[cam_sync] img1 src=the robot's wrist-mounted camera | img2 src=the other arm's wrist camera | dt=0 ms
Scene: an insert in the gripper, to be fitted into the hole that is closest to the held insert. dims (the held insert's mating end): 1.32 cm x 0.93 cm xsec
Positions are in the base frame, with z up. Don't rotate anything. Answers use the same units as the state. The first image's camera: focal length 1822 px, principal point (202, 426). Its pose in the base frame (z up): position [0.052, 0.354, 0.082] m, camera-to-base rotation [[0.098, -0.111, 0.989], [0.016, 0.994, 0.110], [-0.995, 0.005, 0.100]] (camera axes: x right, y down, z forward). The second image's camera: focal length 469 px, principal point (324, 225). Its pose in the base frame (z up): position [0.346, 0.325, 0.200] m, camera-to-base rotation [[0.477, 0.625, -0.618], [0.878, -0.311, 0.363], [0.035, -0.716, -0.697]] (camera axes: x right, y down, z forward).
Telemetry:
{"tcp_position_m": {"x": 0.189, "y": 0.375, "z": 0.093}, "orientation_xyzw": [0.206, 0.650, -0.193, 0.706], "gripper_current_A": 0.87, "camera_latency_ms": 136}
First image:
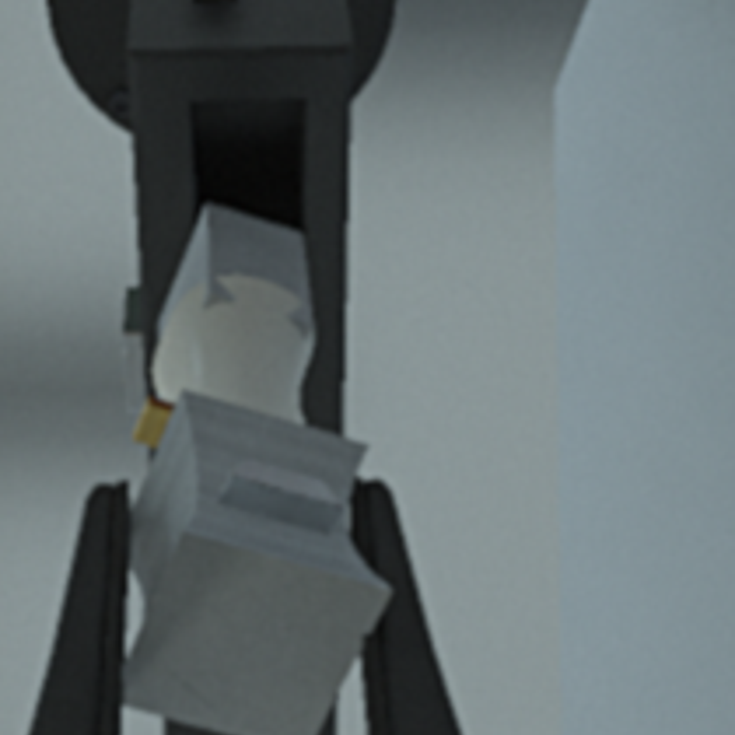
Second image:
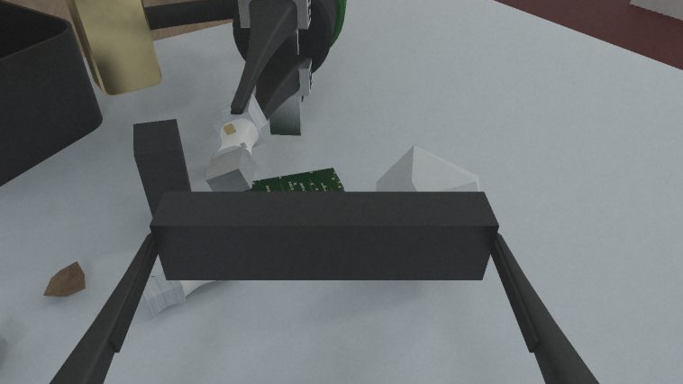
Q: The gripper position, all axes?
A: {"x": 0.189, "y": 0.375, "z": 0.093}

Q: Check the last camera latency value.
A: 136 ms
